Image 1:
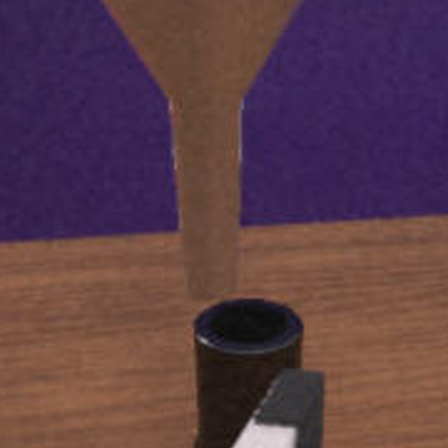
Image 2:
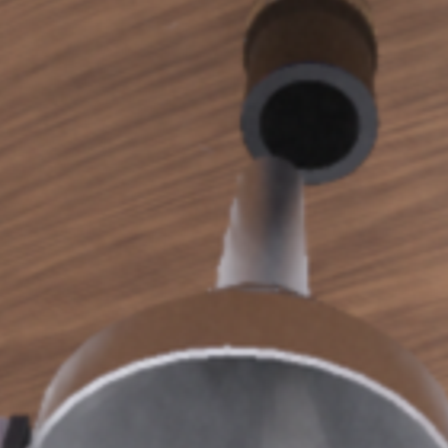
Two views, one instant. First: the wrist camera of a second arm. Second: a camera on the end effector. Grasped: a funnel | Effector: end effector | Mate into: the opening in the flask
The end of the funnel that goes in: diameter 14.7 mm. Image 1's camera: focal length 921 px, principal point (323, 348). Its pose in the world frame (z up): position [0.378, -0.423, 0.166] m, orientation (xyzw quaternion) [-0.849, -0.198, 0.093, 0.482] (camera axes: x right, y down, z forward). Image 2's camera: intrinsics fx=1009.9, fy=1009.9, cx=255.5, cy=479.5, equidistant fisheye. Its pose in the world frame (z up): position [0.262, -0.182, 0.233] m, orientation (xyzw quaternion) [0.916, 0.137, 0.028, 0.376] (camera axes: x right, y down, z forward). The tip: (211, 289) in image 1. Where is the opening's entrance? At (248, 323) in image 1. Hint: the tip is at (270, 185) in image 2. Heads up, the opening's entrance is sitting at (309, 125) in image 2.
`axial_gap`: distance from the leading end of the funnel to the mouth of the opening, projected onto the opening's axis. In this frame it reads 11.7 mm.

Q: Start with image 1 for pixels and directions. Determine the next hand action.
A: Move the funnel 8 mm to the right and 5 mm away from the viewer. Then slide it straight in.
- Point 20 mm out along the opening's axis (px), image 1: (247, 246)
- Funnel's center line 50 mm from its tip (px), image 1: (204, 64)
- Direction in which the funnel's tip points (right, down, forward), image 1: [-0.04, 0.85, 0.52]
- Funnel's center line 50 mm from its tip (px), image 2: (257, 349)
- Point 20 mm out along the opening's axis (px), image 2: (308, 173)
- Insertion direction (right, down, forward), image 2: [0.05, -0.70, 0.72]
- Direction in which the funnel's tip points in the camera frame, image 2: [0.05, -0.70, 0.72]
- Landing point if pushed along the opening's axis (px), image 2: (272, 157)
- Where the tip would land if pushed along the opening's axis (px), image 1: (213, 334)
